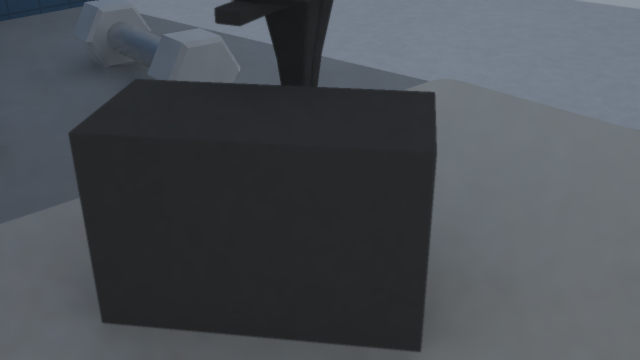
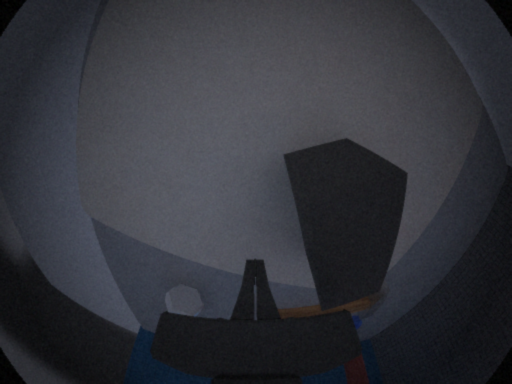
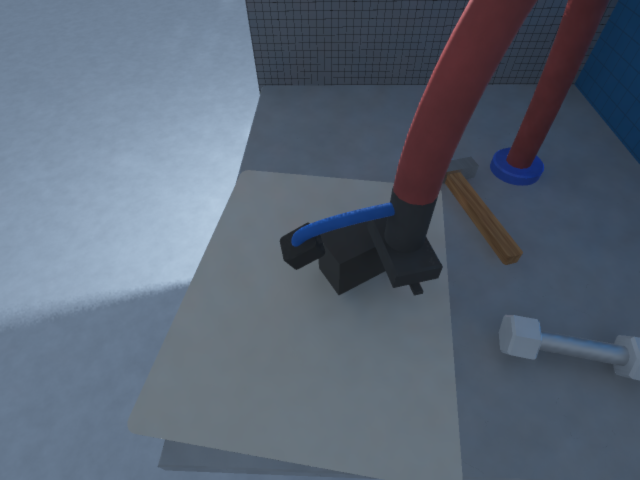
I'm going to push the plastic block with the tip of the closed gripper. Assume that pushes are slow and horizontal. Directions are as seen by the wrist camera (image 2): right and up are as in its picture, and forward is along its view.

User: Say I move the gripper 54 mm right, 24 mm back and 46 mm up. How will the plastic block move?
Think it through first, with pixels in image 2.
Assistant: The push goes from (254, 262) to (338, 204).
In image 2, it goes mostly right.
The center of mass is at (339, 229). Projected to the push's height, it's at (345, 238).
The push's line passes above the center of mass.
Pushing right, above the center of mass, turns it clockwise.
Answer: It slides, and turns clockwise by about 30° (seen from above).

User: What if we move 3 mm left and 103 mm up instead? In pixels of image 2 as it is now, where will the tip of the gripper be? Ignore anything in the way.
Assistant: (250, 127)

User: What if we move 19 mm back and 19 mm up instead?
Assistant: (254, 246)

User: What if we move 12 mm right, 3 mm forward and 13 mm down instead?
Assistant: (270, 275)
